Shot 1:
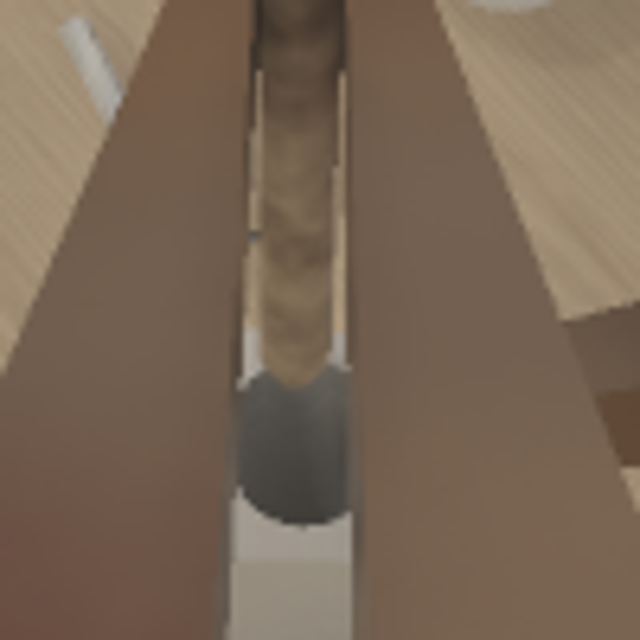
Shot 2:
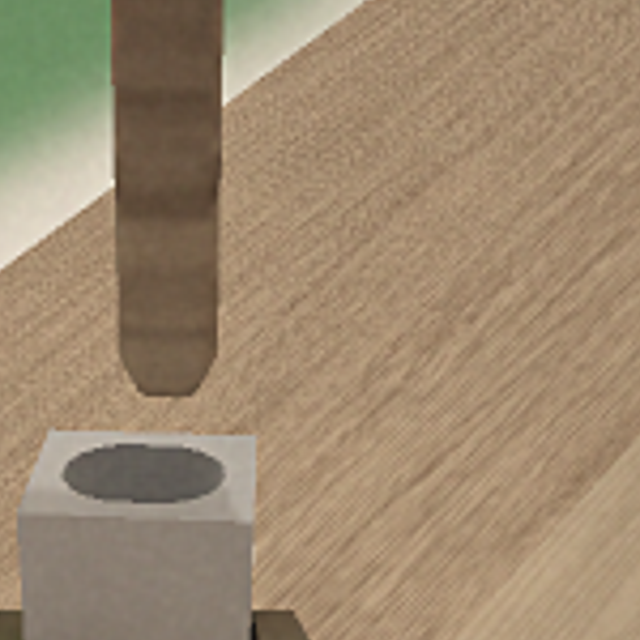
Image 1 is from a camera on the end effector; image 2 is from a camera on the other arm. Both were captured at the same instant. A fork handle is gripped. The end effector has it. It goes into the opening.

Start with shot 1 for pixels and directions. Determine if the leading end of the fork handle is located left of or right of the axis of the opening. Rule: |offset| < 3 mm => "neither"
neither

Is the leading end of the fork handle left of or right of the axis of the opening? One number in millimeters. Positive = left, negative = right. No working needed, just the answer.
0.9

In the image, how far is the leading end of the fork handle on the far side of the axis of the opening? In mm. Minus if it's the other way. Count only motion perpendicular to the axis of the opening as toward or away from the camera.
2.5
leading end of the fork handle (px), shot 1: (294, 357)
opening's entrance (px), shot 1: (303, 439)
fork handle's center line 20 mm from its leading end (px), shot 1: (296, 221)
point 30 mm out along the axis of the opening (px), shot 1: (306, 239)
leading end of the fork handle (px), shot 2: (167, 390)
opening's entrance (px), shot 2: (143, 472)
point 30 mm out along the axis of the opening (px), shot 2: (140, 192)
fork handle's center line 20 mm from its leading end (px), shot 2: (167, 199)
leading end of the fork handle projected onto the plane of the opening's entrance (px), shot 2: (168, 469)
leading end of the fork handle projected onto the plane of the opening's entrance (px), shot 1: (294, 414)

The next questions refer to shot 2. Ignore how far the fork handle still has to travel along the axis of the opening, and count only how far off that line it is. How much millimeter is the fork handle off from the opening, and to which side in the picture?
2.6 mm to the right
